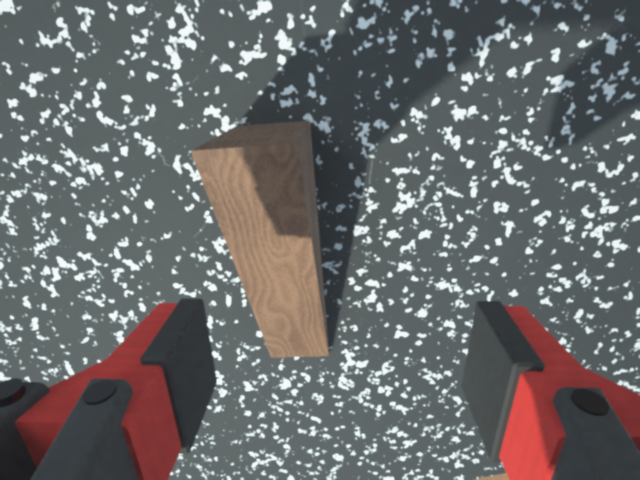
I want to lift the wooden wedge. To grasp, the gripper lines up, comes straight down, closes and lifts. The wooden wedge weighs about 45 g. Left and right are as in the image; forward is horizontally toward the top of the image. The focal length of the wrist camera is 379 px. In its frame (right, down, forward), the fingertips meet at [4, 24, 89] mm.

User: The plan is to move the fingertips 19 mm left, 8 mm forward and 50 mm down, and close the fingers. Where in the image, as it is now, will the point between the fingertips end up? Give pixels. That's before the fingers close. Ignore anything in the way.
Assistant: [282, 229]

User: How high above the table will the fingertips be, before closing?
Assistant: 22 mm

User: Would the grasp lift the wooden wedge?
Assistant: Yes.

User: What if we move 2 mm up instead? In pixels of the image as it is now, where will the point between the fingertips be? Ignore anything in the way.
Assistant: [337, 350]

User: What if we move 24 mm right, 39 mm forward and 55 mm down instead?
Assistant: [415, 137]
